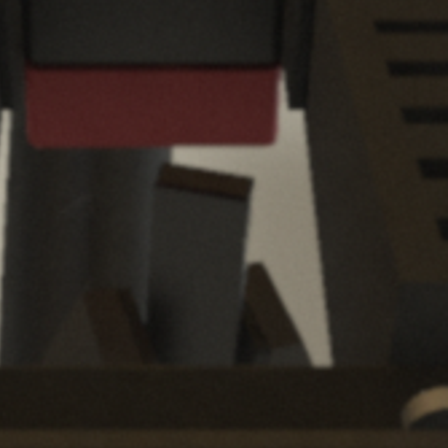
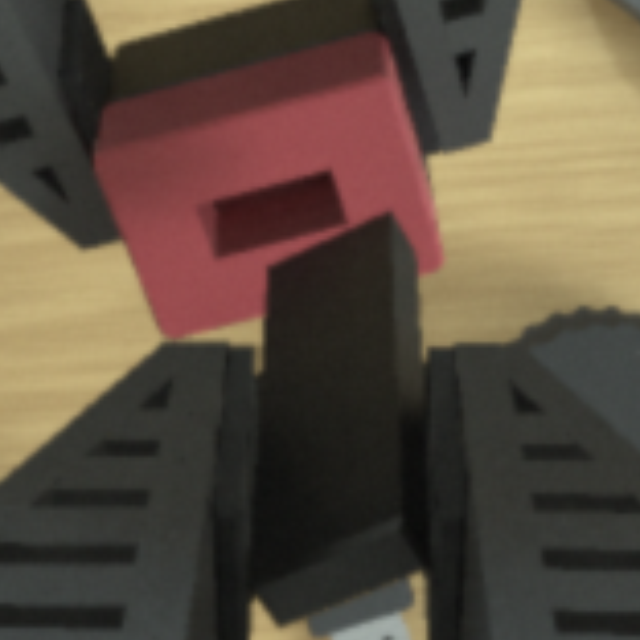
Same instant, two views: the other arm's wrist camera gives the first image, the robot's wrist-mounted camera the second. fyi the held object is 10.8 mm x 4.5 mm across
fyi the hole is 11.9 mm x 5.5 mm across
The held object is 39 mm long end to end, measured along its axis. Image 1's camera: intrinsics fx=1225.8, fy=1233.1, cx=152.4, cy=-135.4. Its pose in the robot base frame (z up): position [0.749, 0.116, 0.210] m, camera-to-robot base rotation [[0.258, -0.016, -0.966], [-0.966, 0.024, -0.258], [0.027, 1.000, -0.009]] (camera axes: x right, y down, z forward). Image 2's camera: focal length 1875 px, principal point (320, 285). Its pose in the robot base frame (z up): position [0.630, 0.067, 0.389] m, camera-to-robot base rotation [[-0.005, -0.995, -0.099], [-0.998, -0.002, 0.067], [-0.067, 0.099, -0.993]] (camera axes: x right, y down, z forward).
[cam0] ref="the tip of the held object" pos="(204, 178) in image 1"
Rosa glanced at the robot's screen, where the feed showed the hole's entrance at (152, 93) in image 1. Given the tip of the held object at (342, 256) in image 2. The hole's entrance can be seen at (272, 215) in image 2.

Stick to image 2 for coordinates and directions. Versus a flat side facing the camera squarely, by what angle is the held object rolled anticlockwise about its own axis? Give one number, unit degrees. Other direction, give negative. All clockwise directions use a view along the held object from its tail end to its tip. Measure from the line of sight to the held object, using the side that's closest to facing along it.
28.5
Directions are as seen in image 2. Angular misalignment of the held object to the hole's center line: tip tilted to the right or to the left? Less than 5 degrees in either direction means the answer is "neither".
neither
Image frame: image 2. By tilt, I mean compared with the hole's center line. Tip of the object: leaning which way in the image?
Right
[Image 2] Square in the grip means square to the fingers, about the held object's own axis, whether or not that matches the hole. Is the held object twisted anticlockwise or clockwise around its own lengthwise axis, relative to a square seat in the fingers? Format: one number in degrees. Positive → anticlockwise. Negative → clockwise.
28.5
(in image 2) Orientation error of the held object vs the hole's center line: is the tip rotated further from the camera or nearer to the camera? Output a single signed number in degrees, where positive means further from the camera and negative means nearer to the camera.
-0.7
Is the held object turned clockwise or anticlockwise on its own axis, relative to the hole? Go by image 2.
anticlockwise
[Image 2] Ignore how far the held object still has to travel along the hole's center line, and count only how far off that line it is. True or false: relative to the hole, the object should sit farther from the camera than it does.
True
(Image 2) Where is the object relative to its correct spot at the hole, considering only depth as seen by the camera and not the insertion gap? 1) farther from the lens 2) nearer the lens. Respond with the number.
2
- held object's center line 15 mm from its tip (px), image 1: (196, 281)
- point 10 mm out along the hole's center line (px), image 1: (152, 168)
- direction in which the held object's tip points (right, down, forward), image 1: [0.04, -0.91, -0.42]
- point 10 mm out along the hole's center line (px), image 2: (272, 274)
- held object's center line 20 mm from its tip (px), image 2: (340, 401)
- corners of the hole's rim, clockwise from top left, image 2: (194, 205), (331, 168), (349, 224), (214, 260)
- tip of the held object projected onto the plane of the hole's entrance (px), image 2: (337, 191)
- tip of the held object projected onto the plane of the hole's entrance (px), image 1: (206, 96)
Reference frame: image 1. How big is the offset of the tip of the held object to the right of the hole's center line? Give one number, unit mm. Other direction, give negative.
6
